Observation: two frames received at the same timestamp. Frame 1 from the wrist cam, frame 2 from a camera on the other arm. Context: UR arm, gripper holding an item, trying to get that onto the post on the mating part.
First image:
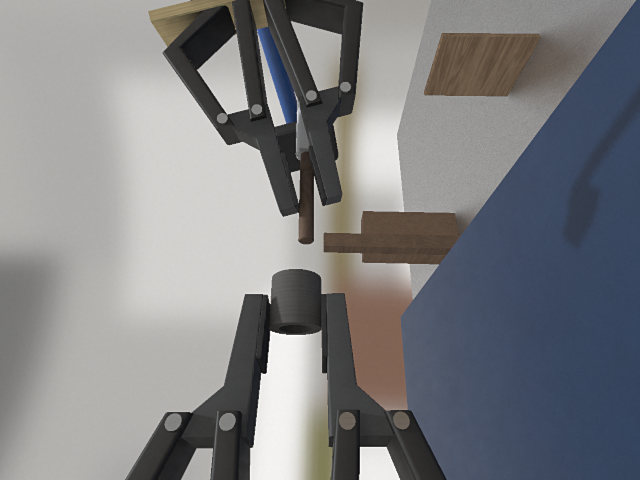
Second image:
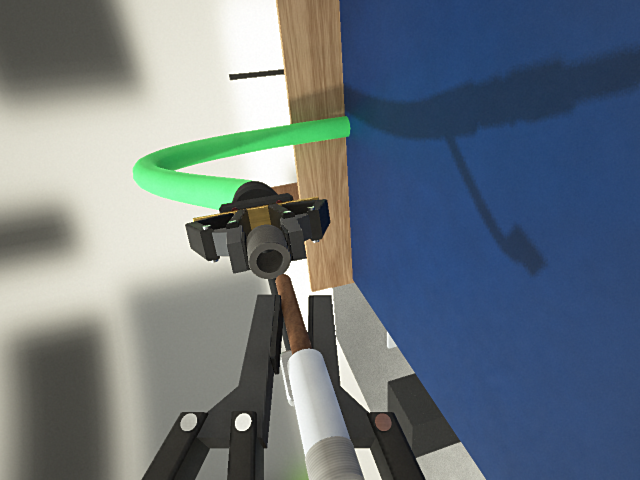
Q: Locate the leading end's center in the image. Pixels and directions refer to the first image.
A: (296,278)
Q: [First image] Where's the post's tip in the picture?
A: (306,241)
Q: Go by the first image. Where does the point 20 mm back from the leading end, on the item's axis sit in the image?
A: (295,328)
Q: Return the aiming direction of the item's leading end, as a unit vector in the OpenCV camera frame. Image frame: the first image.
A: [-0.01, -0.88, 0.47]
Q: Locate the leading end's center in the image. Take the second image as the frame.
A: (270,261)
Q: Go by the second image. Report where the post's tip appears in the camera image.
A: (283,280)
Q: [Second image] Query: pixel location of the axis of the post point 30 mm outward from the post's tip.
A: (274,248)
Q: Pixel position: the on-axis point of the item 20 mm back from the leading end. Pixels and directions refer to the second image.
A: (265,242)
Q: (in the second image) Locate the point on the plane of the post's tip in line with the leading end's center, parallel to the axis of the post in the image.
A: (274,279)
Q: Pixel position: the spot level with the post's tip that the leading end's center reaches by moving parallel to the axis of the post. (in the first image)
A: (297,242)
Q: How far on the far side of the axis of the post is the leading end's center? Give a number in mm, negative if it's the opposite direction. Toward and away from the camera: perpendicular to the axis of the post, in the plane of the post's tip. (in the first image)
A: 1.4
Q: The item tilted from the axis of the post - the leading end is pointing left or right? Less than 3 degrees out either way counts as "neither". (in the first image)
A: neither
